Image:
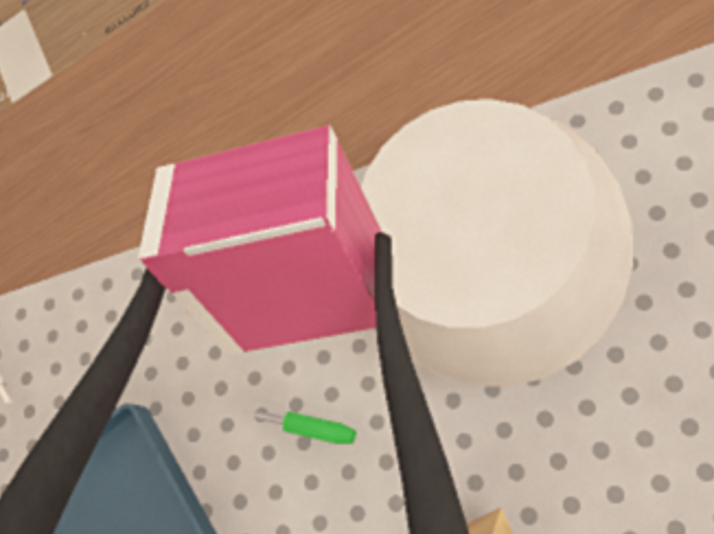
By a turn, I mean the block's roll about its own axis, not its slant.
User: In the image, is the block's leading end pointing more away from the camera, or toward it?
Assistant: away
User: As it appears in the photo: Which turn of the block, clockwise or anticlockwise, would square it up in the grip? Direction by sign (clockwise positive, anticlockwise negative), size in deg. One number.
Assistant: 18
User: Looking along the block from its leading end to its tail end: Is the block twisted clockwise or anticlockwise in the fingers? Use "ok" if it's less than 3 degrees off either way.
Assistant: clockwise
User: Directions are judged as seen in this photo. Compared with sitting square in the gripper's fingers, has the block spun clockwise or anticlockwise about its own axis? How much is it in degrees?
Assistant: anticlockwise, 18 degrees
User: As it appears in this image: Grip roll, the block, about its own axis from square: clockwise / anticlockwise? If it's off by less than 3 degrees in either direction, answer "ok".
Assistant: anticlockwise
